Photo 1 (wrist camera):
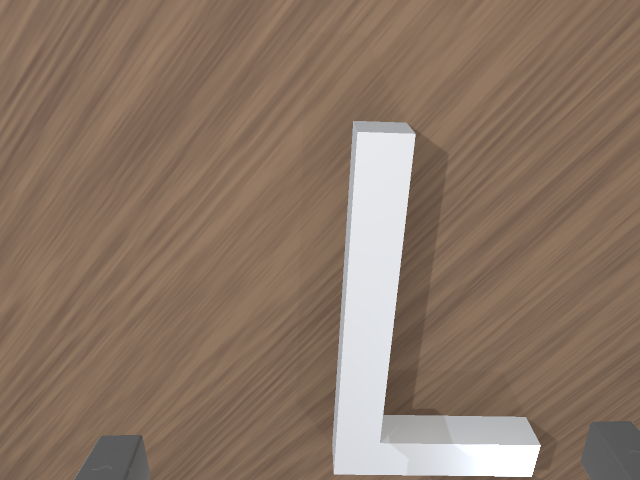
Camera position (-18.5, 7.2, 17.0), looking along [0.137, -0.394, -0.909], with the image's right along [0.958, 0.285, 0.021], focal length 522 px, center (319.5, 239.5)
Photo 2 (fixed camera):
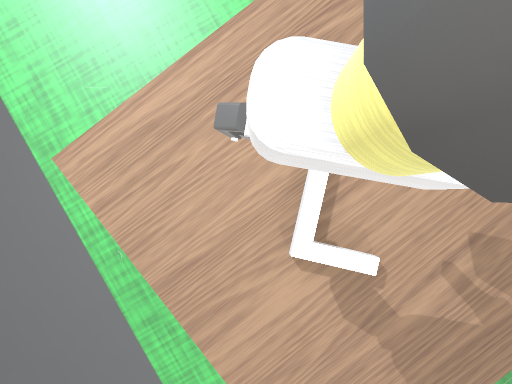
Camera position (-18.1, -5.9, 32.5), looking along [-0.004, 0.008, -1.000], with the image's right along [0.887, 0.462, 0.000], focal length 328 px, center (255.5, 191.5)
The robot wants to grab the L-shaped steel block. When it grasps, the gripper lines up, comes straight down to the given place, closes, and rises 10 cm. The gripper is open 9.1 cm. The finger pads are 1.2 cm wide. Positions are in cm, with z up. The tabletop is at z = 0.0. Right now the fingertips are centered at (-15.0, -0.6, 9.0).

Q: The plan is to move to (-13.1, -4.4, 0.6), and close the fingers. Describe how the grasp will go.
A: It's held firmly, and lifts cleanly.

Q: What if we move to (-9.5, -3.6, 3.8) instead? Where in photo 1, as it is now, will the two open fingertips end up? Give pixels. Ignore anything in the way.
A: (341, 428) and (612, 421)

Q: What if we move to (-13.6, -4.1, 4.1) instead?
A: (215, 422) and (498, 414)

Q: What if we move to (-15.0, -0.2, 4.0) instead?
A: (196, 311) and (509, 303)

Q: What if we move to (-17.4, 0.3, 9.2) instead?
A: (21, 406) and (498, 393)

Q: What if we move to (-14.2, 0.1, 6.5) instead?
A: (209, 360) and (576, 350)
